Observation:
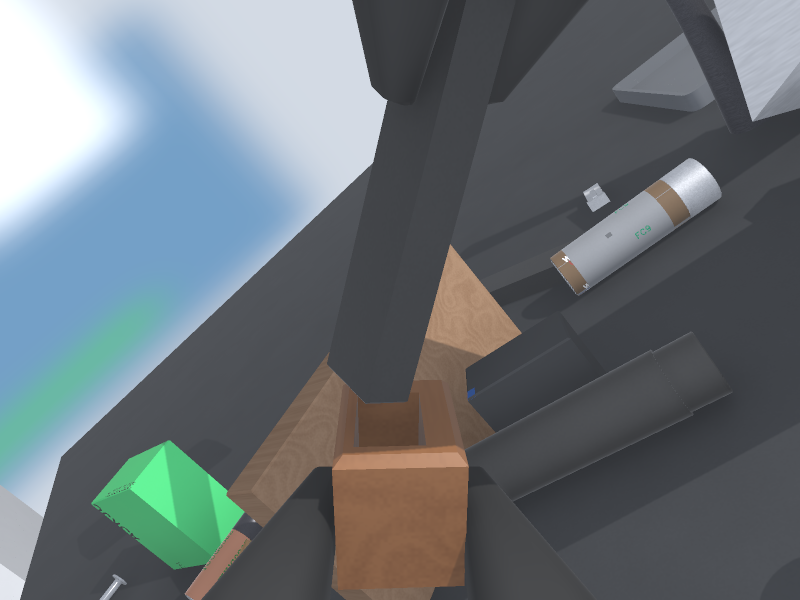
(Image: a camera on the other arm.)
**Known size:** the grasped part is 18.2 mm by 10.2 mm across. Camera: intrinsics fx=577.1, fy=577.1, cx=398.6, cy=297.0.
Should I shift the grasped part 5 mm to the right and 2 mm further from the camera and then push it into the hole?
Not yet. Swing the grasped part's tail end 14 deg to the left and 4 deg nearer to the camera, pivoting on its tip. Roll it 29 deg clockwise, as seen from its tail end. Then make that move, and slide it straight in.
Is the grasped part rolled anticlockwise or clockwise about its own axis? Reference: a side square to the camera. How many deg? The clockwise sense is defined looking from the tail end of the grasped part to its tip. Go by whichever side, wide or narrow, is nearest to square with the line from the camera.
Anticlockwise, 34 deg
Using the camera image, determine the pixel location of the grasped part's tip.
[365, 383]
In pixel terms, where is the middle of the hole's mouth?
[389, 417]
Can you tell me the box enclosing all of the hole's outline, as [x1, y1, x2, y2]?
[353, 392, 426, 447]
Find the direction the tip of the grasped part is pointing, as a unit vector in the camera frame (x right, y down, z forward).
[-0.24, 0.94, 0.23]
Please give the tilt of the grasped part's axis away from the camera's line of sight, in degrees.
67 deg
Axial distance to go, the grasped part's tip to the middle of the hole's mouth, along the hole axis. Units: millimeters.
9 mm
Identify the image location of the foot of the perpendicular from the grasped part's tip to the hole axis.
[388, 379]
